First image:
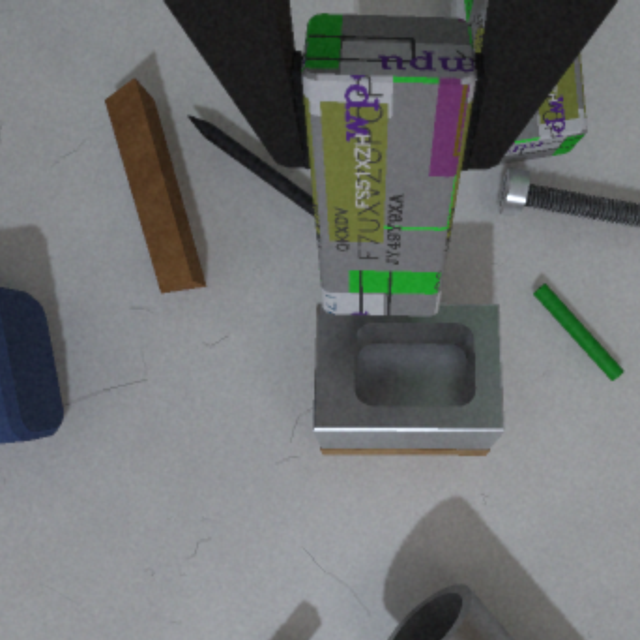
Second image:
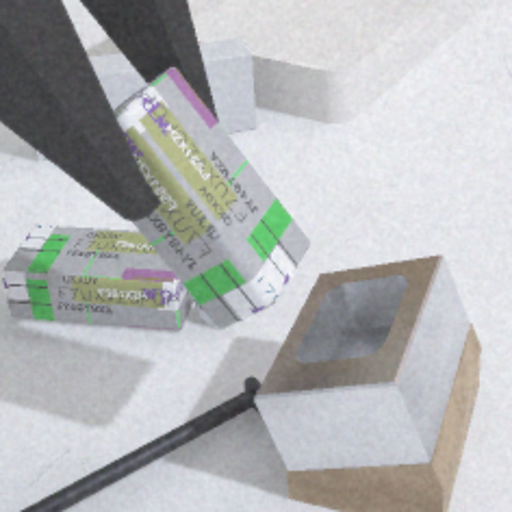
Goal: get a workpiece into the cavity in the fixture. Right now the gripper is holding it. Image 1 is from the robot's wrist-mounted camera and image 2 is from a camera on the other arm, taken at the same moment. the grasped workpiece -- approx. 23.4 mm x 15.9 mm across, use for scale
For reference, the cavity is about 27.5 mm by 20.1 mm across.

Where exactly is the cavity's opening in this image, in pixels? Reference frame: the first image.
[415, 363]
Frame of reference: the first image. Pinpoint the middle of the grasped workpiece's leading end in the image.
[381, 286]
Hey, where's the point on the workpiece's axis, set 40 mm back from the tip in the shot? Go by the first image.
[387, 90]
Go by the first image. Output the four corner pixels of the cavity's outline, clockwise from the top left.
[355, 322], [474, 323], [476, 406], [354, 405]
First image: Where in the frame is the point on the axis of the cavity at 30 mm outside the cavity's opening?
[424, 304]
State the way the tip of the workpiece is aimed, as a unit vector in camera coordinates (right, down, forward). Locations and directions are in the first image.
[-0.02, 0.47, 0.88]
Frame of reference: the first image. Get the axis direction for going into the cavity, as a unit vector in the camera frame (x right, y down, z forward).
[0.00, 0.20, 0.98]
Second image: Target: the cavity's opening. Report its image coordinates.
[353, 317]
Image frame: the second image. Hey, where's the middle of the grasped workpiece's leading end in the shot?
[266, 285]
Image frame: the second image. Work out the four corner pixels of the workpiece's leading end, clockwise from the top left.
[261, 268], [312, 242], [273, 304], [219, 331]
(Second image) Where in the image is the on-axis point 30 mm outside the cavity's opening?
[299, 195]
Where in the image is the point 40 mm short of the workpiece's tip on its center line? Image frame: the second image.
[143, 129]
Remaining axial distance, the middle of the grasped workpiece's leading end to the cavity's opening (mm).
15.6 mm
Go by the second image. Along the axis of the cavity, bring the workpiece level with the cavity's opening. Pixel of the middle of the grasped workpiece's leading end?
[295, 346]
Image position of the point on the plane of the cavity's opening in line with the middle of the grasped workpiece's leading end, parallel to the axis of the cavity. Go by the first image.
[380, 319]
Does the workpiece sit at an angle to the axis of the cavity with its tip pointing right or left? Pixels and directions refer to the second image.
right
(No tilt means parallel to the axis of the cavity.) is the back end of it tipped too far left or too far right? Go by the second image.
left
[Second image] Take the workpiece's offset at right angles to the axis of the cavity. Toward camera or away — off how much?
0.9 mm toward the camera.
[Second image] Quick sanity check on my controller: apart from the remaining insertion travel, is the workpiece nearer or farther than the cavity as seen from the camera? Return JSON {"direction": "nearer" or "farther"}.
{"direction": "nearer"}
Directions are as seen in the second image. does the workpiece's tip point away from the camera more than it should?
no
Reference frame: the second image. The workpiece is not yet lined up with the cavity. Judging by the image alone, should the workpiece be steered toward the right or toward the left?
Toward the right
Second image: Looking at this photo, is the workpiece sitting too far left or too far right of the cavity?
It's sitting too far left.
